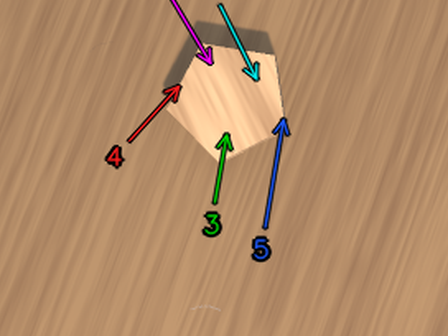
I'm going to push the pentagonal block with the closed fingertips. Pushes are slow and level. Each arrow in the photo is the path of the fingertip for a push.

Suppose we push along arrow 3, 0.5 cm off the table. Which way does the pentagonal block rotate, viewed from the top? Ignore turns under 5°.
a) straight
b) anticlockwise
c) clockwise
a
